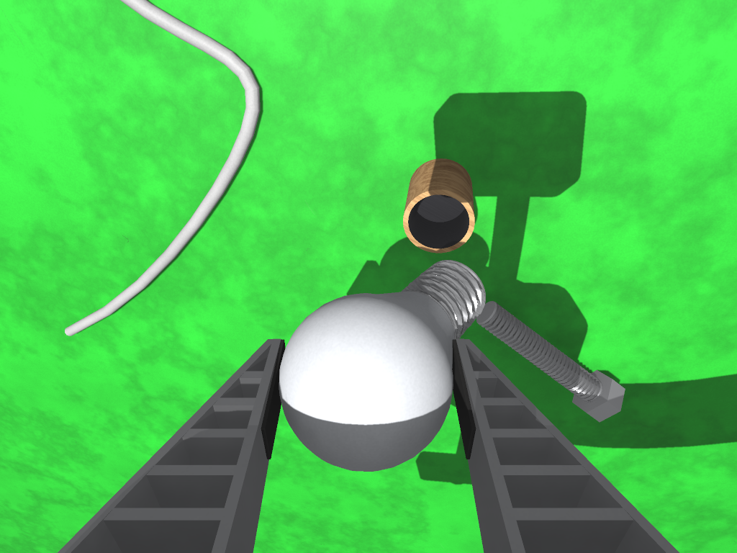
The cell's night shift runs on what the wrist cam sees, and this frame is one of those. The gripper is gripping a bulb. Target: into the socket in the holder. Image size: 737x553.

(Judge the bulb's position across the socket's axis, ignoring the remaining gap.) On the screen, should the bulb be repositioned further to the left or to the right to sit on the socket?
It should be repositioned further to the left.
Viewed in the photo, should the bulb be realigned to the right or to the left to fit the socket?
Left
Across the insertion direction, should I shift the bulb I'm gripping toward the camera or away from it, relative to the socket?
I should shift it toward the camera.
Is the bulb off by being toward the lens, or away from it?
Away from the lens, 5.8 mm.
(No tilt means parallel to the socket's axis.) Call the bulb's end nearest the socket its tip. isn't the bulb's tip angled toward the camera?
no
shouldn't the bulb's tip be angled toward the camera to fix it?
yes
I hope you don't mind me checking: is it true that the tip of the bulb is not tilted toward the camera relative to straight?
Yes
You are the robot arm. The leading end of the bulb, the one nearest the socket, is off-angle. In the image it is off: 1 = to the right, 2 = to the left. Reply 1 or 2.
1
